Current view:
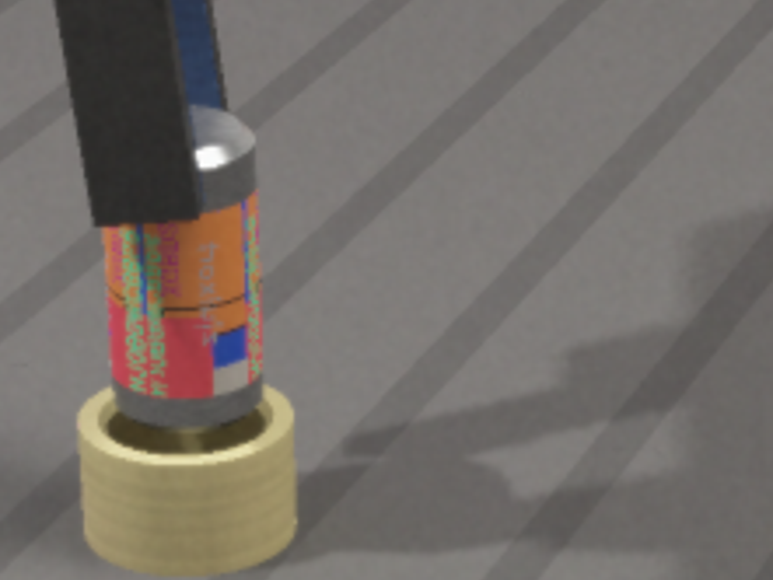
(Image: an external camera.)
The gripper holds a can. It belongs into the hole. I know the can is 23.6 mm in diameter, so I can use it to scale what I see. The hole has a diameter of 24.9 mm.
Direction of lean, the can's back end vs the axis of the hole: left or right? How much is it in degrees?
0°
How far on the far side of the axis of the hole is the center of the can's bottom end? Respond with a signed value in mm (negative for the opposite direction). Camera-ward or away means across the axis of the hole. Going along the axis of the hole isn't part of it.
0
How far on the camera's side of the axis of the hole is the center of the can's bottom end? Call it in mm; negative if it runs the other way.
0
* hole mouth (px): (185, 417)
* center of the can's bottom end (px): (189, 406)
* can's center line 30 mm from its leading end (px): (181, 229)
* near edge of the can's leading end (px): (190, 433)
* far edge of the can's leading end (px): (187, 380)
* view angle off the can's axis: 65°
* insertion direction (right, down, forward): [-0.01, 0.86, 0.51]
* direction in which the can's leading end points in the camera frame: [-0.01, 0.86, 0.51]
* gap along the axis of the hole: 2 mm
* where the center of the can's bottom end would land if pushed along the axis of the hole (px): (189, 416)
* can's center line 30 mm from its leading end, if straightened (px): (181, 229)
